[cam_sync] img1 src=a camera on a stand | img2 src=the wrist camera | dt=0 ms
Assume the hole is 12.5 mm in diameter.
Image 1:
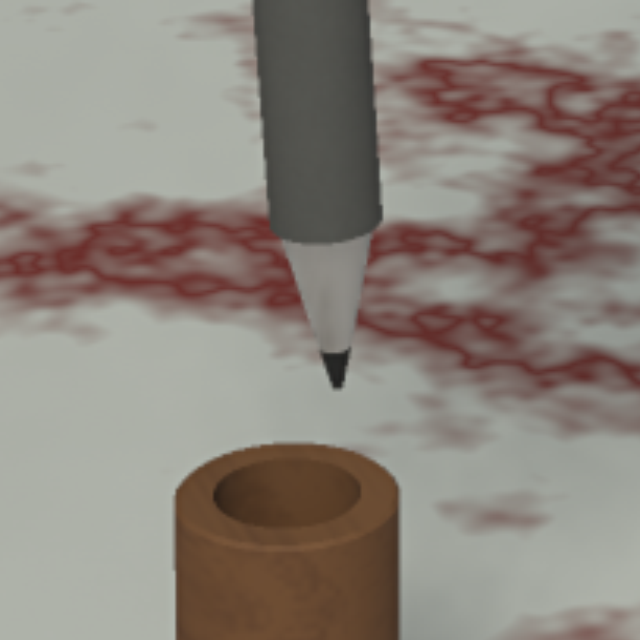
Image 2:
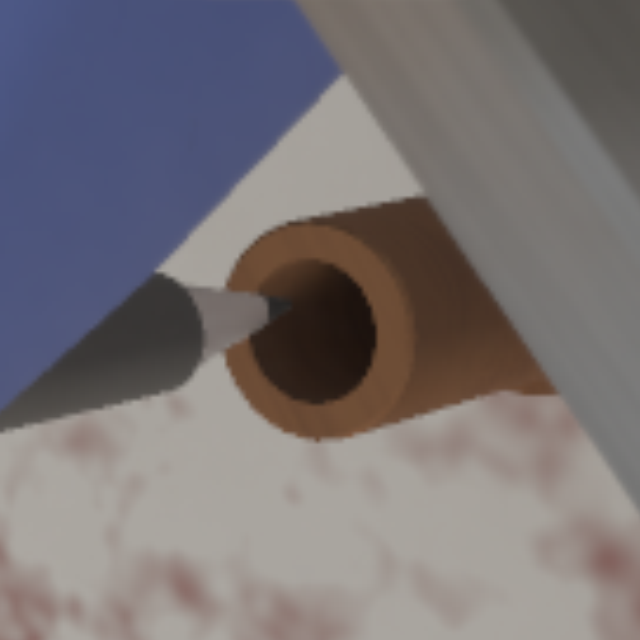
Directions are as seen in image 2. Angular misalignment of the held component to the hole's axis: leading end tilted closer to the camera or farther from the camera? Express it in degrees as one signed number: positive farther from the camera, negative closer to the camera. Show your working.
If it were straight, the held component would be seen about 36° from end-on
It's seen about 39° from end-on
Its back end leans 39 - 36 = 3° farther from the camera, so its leading end points closer to the camera
Answer: -3

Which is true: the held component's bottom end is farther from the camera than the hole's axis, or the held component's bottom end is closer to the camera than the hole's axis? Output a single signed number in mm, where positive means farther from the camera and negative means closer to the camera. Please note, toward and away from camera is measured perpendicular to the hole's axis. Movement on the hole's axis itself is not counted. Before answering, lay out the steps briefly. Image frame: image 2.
Image 2: leading end at [286, 304], hole at [310, 331]
Image 1: leading end at [337, 386], hole at [287, 492]
Let g be the gap along the axis, d the offset away from image 2's camera, and s the offset downward in image 2
s ≈ -2.7 mm
In image 2 it looks 1.3 mm out along the axis: 0.58 g + 0.81 d + 0.01 s = 1.3
In image 1 it looks 8.8 mm out along the axis: 0.88 g - 0.01 d - 0.47 s = 8.8
Solving: g = 8.5 mm, d = -4.5 mm
Answer: -4.5

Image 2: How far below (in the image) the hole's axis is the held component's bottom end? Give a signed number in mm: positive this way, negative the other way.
-2.7
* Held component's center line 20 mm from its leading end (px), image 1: [322, 171]
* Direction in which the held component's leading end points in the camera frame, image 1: [0.01, 0.94, 0.34]
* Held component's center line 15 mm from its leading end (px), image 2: [159, 331]
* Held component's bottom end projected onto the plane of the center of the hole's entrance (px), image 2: [347, 289]
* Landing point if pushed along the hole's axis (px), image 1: [338, 475]
